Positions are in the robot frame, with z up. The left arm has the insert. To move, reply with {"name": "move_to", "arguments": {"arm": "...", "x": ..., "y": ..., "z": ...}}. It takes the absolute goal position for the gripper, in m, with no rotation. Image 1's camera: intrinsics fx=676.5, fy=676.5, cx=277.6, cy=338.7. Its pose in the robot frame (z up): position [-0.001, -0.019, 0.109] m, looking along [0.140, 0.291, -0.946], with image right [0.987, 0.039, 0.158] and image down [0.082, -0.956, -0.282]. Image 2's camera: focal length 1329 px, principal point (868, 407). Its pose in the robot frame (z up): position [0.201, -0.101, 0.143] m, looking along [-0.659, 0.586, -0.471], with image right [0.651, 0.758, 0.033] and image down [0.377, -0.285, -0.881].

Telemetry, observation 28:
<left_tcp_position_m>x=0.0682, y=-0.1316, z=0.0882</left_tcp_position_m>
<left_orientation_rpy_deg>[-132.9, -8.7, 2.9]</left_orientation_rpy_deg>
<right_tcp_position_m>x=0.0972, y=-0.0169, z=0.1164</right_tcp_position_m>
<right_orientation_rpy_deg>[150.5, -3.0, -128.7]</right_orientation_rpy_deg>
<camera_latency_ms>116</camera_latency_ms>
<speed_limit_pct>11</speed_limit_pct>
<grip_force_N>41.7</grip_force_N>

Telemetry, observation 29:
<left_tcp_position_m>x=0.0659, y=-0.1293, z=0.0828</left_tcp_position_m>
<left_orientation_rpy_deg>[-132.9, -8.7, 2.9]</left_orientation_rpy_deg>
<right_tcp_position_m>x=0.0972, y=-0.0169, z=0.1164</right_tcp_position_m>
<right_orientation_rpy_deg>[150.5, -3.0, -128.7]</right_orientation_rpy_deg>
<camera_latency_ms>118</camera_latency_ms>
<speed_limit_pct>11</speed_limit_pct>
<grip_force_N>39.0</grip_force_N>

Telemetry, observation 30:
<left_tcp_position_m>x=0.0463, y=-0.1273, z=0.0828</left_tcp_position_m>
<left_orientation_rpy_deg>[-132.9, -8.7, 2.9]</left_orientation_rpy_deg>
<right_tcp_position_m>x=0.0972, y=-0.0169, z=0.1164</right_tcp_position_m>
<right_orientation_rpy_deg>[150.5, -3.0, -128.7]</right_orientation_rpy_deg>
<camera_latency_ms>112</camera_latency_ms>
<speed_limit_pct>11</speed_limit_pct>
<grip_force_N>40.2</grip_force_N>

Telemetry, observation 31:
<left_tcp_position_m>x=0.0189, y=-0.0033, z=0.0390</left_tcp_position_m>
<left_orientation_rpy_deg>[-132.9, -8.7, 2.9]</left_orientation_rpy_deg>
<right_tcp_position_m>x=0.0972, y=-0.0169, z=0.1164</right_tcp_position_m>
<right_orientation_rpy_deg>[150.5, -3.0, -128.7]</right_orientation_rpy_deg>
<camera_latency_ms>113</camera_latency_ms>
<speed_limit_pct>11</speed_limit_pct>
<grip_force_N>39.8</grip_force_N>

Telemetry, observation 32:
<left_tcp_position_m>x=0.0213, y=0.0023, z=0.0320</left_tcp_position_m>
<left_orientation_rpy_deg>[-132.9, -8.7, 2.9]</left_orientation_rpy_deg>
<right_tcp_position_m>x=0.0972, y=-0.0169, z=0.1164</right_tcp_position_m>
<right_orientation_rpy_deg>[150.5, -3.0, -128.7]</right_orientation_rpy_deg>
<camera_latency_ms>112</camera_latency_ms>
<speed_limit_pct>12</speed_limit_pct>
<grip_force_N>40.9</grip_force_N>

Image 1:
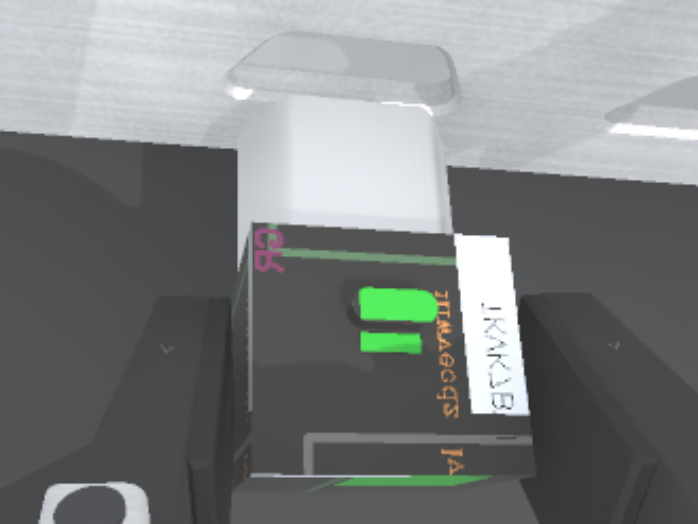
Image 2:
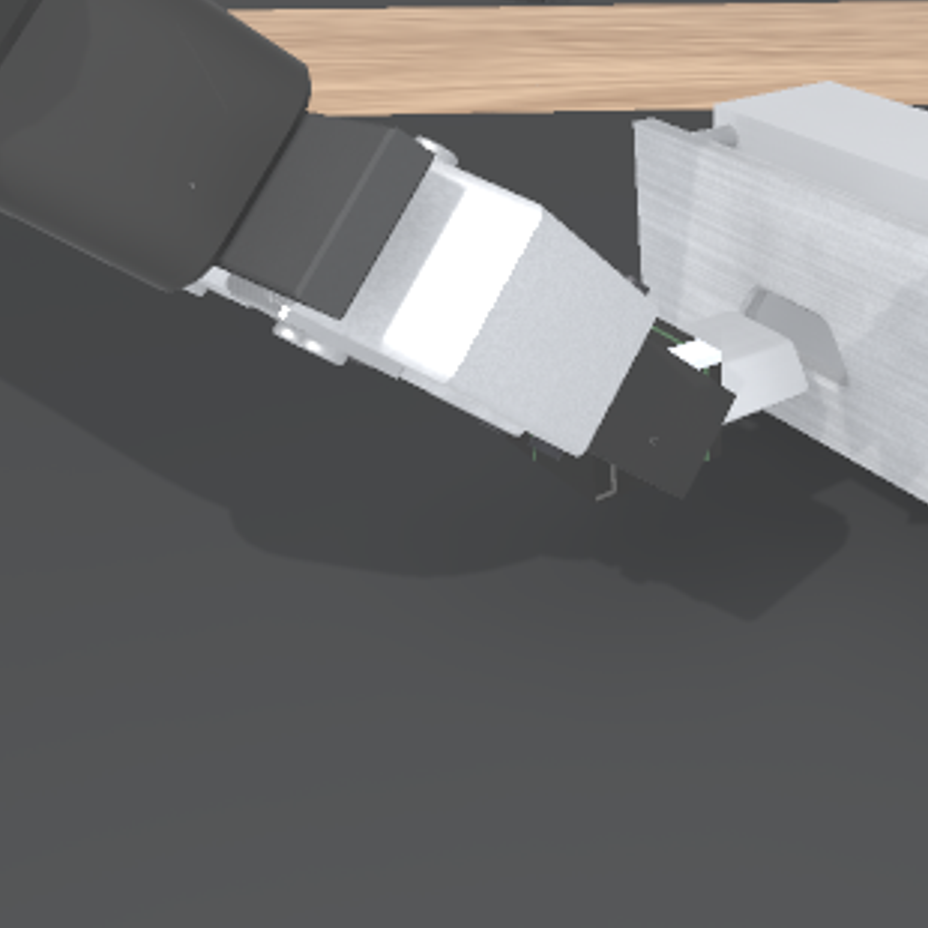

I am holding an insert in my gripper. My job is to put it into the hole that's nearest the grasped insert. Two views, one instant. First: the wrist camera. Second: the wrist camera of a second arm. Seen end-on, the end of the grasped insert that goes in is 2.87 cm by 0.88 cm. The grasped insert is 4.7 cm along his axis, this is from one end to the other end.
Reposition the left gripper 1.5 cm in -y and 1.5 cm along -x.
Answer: {"name": "move_to", "arguments": {"arm": "left", "x": 0.0063, "y": -0.0127, "z": 0.0320}}
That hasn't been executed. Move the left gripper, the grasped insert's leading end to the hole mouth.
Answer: {"name": "move_to", "arguments": {"arm": "left", "x": 0.0212, "y": 0.0090, "z": 0.0324}}
